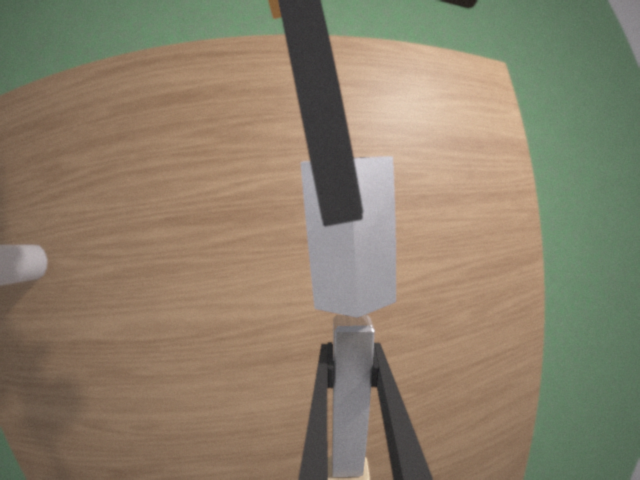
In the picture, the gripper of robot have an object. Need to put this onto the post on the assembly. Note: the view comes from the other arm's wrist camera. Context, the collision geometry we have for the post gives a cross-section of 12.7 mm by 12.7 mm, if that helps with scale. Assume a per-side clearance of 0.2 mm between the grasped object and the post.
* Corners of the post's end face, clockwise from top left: x=336, y=314, x=367, y=314, x=371, y=325, x=337, y=326
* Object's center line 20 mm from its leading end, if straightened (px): x=354, y=233
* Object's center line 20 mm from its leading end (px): x=350, y=234
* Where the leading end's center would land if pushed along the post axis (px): x=353, y=320

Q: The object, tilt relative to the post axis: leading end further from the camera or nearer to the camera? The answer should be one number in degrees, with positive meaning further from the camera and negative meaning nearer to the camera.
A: 8.9

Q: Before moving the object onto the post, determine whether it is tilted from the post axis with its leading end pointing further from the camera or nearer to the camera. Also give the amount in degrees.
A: Further, 8.9°
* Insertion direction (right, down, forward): [0.00, 0.99, 0.13]

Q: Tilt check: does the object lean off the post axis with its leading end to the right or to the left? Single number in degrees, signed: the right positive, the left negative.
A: 3.6

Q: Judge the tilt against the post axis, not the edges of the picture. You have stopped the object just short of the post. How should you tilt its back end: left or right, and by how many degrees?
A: Right, 3.6°
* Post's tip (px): x=353, y=319
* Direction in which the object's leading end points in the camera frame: [0.08, 0.96, 0.27]
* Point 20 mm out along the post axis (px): x=354, y=259
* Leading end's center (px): x=353, y=296
